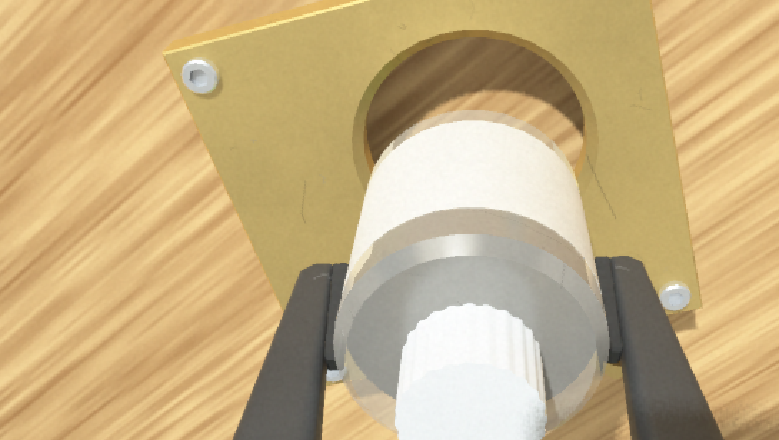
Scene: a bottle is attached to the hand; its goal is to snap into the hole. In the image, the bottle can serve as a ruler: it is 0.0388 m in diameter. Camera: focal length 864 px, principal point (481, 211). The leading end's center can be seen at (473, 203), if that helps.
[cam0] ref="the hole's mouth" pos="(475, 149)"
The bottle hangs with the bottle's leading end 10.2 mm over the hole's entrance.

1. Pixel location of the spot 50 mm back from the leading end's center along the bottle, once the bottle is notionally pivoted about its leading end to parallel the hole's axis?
(471, 386)

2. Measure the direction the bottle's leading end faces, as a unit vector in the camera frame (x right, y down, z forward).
[0.00, -0.50, 0.87]

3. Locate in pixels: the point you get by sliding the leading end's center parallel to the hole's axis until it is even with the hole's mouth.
(473, 177)

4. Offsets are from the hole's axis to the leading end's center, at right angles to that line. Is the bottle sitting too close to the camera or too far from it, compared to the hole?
Too far

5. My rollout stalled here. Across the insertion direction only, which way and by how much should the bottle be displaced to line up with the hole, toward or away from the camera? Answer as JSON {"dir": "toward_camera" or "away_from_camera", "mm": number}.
{"dir": "toward_camera", "mm": 6.0}

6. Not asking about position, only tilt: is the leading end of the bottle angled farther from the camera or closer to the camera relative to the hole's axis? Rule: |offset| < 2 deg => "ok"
ok

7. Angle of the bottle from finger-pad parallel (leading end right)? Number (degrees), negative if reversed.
1.2

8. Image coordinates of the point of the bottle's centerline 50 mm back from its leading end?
(471, 386)

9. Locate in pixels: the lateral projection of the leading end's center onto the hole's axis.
(475, 174)

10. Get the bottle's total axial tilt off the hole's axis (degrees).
0.1 deg
